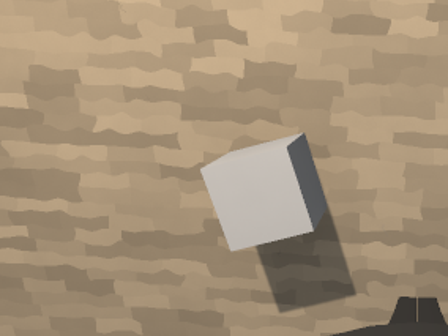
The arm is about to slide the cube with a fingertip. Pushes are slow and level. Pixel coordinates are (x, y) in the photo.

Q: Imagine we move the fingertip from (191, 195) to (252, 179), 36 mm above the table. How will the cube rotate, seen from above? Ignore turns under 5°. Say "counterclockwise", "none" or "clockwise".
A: clockwise
